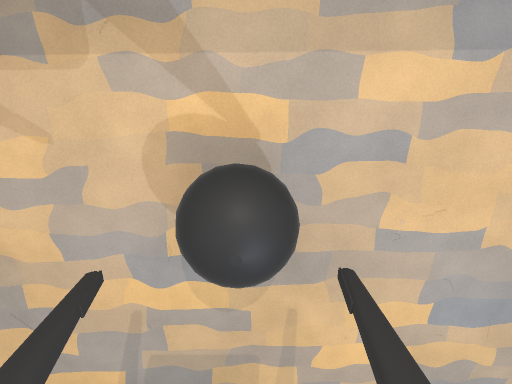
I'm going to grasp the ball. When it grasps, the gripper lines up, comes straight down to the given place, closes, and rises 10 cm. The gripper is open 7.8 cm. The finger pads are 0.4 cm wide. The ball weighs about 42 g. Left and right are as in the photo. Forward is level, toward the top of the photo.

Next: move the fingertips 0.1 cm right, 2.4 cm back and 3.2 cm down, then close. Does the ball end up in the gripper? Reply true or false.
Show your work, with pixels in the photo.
Open fingertips: [139, 273] and [318, 271]
Their height above the table: 2.8 cm
Way in: clear.
The fingers overlap it by 1.3 cm from their tips.
They only catch its edge, so the first finger pushes it aside.
Answer: false
